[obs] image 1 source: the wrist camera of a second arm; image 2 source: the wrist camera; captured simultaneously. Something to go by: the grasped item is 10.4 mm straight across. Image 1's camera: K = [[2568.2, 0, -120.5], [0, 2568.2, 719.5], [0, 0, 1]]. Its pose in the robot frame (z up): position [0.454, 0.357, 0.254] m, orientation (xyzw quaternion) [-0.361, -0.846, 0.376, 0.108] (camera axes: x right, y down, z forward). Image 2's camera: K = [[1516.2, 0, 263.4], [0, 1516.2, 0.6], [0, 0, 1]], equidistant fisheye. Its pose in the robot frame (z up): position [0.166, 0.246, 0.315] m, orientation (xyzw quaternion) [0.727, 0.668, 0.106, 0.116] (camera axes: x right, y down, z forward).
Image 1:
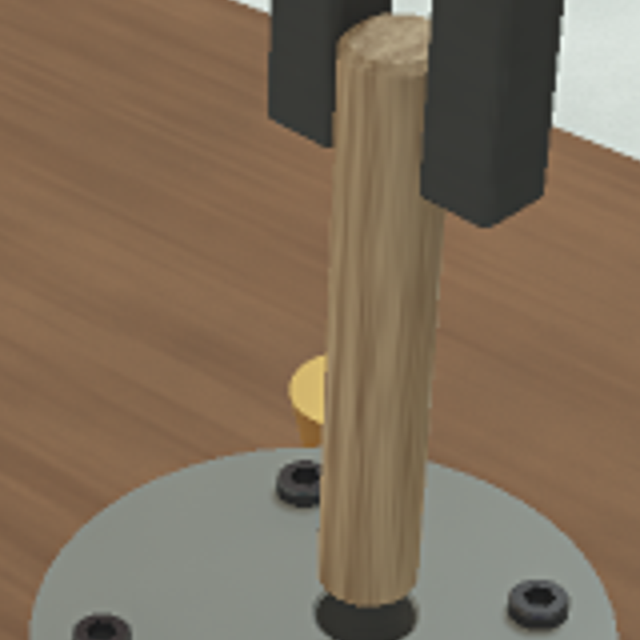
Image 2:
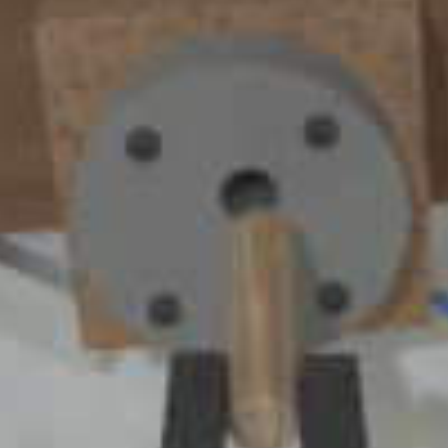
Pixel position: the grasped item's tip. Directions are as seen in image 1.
(367, 579)
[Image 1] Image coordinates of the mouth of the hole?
(365, 612)
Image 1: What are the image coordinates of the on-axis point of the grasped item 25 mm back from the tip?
(378, 387)
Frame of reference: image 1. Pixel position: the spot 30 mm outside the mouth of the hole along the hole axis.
(378, 388)
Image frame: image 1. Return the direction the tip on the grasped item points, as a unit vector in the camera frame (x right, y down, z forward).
[0.09, 0.71, 0.69]
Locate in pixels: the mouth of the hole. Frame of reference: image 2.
(250, 196)
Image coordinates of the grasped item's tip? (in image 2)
(263, 231)
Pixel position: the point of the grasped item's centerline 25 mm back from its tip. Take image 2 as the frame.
(263, 299)
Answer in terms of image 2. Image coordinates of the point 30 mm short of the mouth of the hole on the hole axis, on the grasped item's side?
(248, 274)
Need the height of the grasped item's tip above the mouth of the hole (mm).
8.1
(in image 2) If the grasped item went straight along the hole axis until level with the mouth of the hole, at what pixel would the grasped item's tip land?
(263, 211)
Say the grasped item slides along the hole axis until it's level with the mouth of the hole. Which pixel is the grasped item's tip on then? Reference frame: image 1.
(364, 636)
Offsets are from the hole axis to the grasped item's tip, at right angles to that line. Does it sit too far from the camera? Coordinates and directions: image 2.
Yes.
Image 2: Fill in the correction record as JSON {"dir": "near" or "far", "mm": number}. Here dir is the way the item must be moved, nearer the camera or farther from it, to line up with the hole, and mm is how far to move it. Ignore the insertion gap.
{"dir": "near", "mm": 2.9}
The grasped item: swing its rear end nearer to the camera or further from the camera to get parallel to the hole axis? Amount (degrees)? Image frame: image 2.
0 degrees
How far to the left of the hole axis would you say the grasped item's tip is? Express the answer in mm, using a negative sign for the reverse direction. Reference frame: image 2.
-2.5
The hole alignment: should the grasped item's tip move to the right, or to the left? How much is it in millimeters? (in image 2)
2.5 mm left
